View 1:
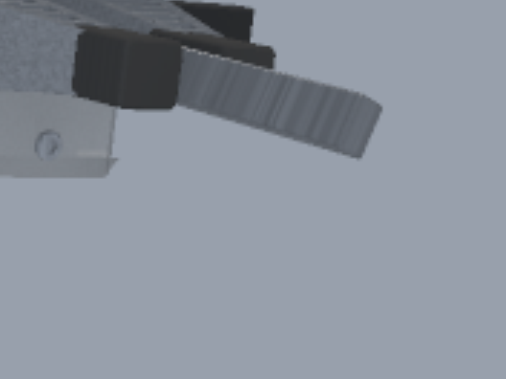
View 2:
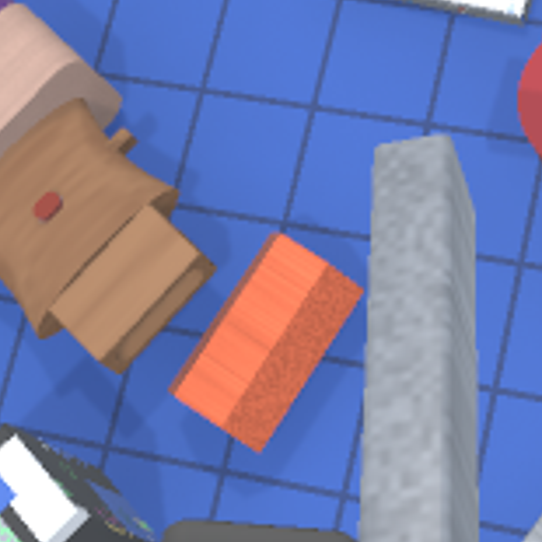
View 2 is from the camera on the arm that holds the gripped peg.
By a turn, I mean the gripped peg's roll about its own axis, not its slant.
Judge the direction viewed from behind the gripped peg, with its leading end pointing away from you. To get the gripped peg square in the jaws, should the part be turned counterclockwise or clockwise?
Clockwise
